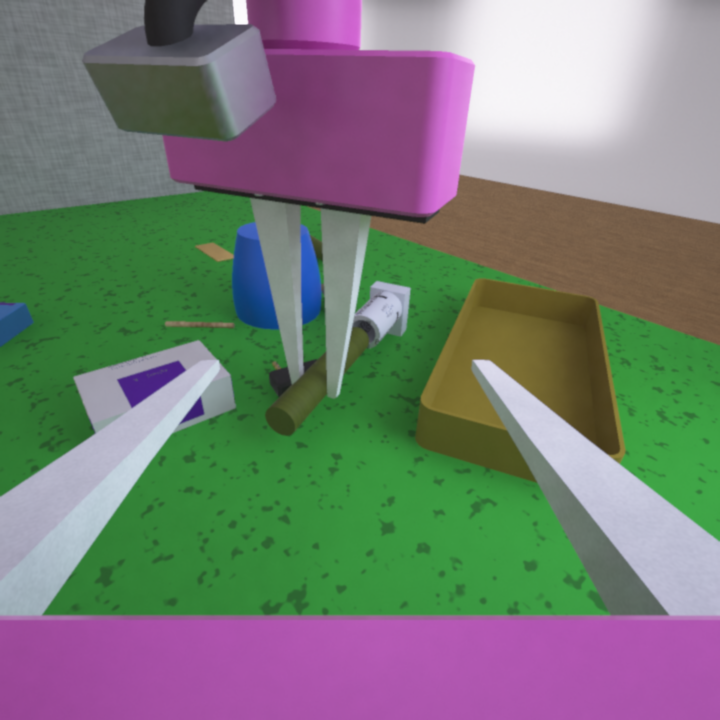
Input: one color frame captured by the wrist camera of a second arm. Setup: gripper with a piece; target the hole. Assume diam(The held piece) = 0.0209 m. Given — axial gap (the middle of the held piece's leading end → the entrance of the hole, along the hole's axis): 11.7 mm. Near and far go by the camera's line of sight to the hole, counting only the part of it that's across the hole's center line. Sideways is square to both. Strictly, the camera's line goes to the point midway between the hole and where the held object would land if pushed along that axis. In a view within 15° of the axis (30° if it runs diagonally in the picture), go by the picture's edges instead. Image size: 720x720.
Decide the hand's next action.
It's lined up and straight, so push it straight in.
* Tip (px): (357, 338)
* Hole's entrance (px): (363, 332)
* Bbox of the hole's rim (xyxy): [350, 320, 375, 344]
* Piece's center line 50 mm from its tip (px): (327, 370)
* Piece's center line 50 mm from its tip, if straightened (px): (328, 370)
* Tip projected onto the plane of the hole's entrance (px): (363, 332)
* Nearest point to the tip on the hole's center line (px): (357, 338)
